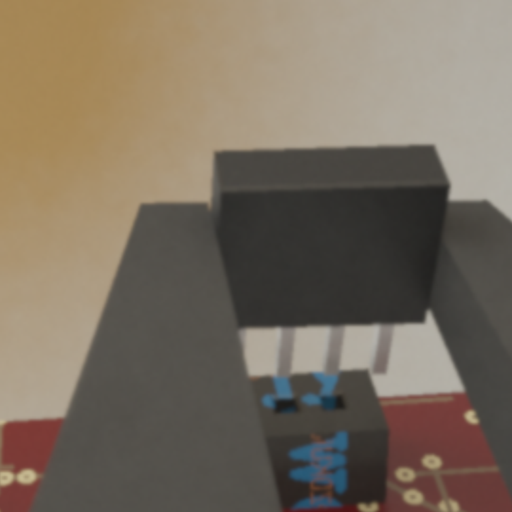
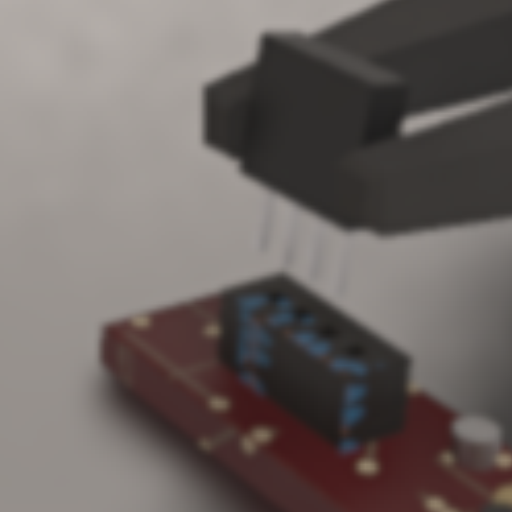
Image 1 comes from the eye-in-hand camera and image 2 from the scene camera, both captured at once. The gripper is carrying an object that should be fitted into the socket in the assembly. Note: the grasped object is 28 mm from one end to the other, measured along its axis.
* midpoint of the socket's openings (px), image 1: (262, 405)
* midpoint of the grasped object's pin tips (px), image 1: (306, 371)
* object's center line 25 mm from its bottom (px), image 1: (327, 190)
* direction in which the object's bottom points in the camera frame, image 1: [0.03, 0.82, 0.57]
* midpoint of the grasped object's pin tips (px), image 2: (296, 272)
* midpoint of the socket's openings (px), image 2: (314, 321)
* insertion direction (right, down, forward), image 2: [-0.02, 0.92, 0.39]
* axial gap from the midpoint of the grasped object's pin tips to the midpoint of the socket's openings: 5 mm
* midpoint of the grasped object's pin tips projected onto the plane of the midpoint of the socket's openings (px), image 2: (294, 305)
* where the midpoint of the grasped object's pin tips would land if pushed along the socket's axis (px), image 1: (305, 405)
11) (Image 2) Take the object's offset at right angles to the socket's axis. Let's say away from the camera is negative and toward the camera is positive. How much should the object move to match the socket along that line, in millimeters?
+4 mm
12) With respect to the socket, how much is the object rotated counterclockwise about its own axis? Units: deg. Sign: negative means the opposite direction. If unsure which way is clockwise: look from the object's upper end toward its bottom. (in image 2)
0
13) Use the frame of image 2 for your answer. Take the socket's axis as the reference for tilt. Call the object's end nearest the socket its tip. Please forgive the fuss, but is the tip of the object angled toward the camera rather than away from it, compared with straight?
Yes
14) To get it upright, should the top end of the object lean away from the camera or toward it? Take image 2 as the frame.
toward
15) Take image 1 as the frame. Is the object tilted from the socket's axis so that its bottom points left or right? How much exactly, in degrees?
left, 4°
